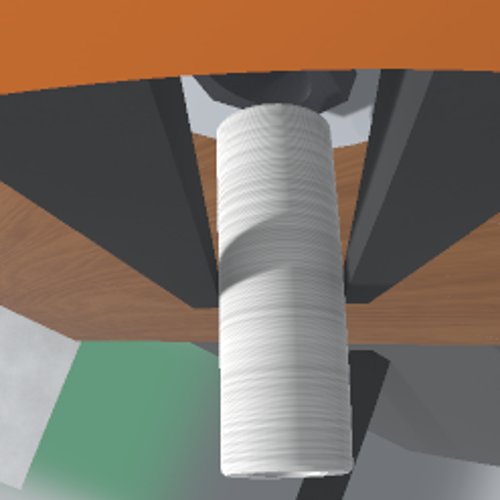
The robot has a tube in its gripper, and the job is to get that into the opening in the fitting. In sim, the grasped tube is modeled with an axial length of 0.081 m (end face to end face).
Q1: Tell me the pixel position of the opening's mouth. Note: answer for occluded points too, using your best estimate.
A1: (255, 72)
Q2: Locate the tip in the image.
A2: (273, 134)
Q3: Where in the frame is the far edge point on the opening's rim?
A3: (245, 99)
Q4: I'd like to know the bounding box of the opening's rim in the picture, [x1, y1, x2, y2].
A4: [200, 34, 311, 106]
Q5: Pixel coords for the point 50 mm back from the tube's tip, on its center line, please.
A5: (283, 333)
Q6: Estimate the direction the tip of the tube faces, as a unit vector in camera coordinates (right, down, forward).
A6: [0.00, -0.97, 0.25]
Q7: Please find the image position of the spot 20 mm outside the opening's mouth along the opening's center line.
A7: (226, 138)
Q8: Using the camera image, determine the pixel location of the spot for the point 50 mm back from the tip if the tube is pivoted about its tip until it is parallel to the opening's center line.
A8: (199, 321)
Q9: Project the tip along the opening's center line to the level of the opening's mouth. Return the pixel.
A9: (287, 98)
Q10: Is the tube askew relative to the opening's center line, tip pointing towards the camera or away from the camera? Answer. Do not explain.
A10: Away
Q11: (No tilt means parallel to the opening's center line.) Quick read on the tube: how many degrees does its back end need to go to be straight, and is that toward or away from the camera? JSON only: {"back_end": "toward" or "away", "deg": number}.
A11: {"back_end": "away", "deg": 6}
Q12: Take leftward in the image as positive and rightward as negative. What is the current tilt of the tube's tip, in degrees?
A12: 21°
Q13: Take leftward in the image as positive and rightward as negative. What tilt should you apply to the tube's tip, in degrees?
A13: -21°
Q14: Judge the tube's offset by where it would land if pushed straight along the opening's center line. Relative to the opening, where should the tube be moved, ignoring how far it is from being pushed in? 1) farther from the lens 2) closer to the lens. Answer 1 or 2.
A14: 2
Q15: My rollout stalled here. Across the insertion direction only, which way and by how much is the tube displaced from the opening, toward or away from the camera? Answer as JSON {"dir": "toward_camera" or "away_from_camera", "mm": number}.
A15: {"dir": "away_from_camera", "mm": 5.8}
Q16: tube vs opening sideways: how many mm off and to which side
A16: 9.9 mm, right
